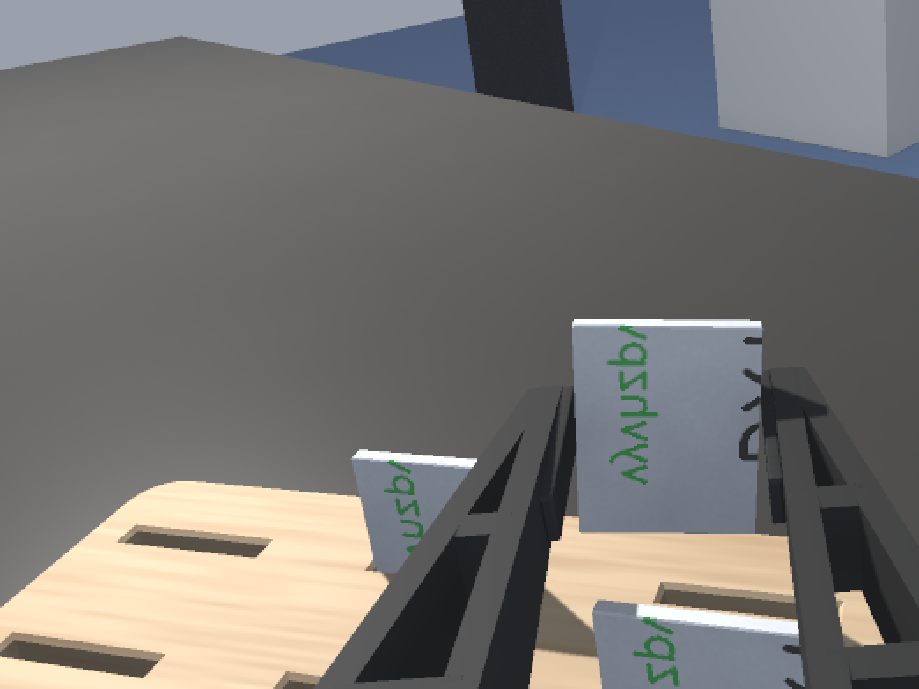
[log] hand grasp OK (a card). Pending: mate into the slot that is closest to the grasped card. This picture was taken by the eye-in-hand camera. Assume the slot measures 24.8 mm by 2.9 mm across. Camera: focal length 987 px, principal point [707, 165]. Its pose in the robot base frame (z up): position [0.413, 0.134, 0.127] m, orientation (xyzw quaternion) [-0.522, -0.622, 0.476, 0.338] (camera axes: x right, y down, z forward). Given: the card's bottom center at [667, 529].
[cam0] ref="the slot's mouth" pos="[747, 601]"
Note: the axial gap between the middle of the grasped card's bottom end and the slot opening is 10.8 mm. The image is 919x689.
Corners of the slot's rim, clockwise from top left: [664, 585], [838, 604], [836, 620], [658, 600]
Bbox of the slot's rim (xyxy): [658, 585, 838, 620]
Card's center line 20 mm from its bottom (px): [667, 404]
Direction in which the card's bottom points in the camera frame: [-0.01, 0.94, 0.34]
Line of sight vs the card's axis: 50°
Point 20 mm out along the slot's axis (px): [738, 479]
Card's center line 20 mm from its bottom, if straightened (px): [654, 402]
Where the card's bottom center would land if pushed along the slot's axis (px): [674, 592]

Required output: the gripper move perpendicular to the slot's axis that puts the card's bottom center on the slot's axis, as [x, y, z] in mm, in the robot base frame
[0.2, 10.6, 0.0]

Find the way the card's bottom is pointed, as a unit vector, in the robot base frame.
[0.00, -0.09, -1.00]

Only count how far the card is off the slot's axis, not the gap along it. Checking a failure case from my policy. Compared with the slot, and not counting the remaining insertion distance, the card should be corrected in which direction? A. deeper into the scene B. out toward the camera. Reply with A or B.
B

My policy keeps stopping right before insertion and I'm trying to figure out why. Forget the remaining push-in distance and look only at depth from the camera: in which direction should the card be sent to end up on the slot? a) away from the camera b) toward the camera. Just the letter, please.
b

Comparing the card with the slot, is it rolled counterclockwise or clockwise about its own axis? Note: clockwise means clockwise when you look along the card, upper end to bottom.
Counterclockwise

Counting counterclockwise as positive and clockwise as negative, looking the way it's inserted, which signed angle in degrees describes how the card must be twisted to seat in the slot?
-13°

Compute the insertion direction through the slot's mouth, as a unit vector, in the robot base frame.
[0.00, 0.00, -1.00]

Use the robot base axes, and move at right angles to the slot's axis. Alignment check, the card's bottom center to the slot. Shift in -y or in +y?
+y

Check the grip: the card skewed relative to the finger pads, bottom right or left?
Left

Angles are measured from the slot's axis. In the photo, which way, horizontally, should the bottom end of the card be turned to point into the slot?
Right

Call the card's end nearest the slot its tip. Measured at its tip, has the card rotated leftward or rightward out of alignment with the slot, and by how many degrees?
Leftward, 5°
